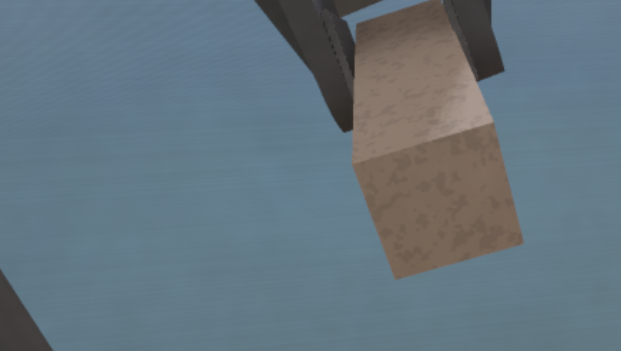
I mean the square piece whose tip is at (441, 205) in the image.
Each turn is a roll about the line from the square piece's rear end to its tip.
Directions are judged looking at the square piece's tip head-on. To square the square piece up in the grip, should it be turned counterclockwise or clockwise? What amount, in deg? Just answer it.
5 degrees counterclockwise
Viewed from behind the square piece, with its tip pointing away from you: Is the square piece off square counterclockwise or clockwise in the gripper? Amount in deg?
5 degrees counterclockwise
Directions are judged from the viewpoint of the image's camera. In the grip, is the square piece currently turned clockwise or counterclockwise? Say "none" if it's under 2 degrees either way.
Clockwise
